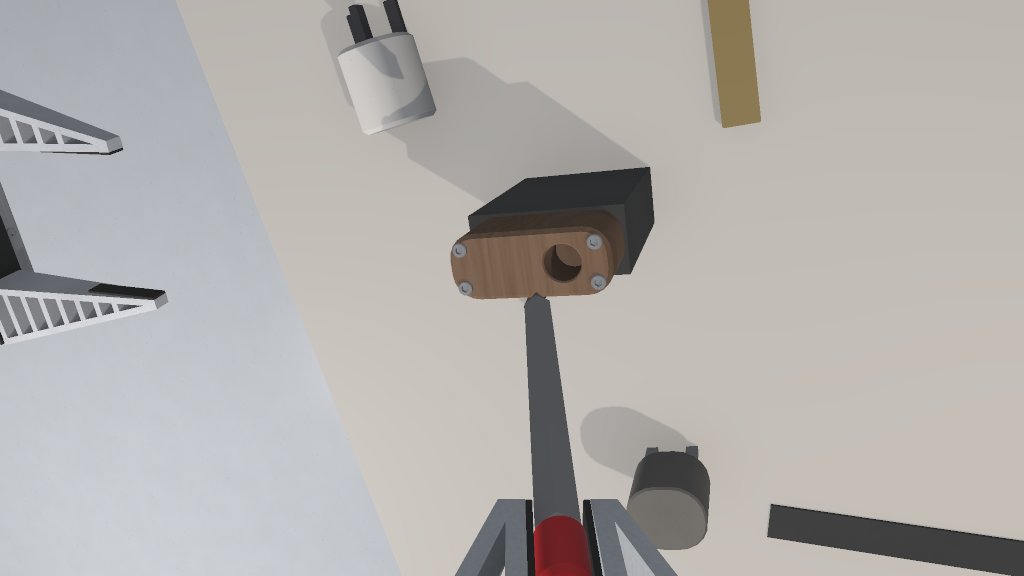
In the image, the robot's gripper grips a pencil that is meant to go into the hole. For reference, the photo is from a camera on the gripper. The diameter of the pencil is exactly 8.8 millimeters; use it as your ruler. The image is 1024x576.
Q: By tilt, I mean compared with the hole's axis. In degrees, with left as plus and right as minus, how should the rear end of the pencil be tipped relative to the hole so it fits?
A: +16°

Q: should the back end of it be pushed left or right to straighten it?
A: left

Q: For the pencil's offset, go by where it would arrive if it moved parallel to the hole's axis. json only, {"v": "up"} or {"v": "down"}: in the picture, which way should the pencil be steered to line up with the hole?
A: {"v": "down"}

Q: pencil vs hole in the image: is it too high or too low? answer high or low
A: high
